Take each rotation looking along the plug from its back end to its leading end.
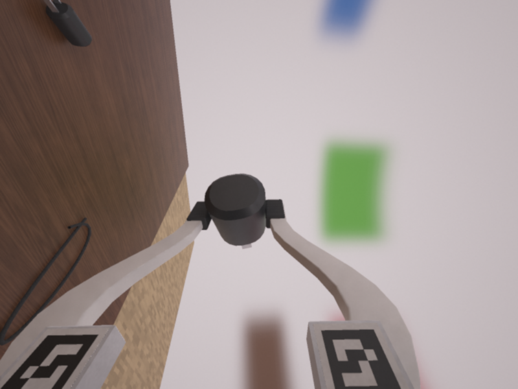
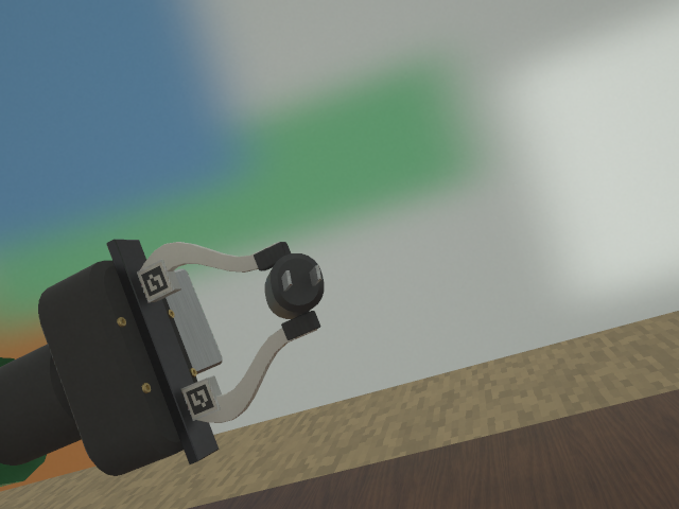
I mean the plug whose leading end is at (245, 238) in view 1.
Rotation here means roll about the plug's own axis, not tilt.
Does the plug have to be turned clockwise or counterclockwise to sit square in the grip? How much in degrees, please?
Clockwise, 10.9°
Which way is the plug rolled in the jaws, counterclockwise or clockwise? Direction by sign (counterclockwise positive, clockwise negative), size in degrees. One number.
10.9
